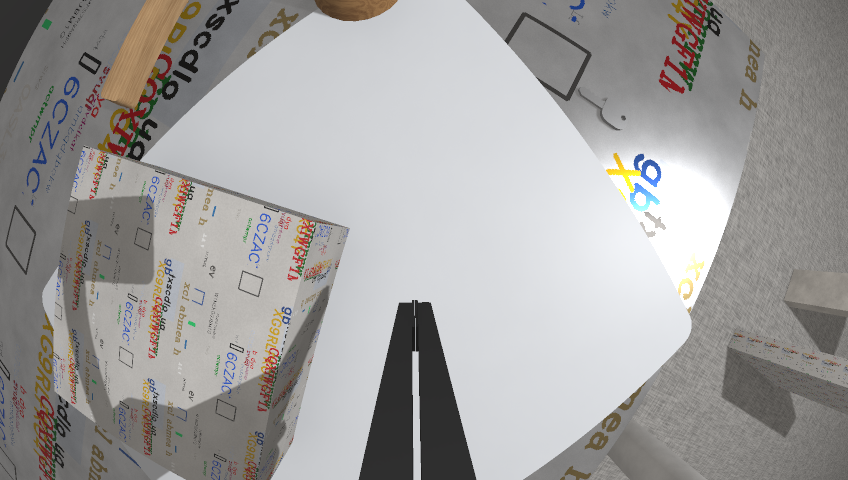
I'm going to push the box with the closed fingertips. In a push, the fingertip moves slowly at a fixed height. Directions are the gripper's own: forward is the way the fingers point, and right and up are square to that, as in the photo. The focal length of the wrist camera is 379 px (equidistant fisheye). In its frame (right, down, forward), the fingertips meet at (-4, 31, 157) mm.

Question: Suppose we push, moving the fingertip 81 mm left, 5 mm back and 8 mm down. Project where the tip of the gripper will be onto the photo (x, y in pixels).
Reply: (238, 329)

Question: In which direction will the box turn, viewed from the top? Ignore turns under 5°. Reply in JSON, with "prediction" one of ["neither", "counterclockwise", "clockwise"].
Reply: {"prediction": "neither"}
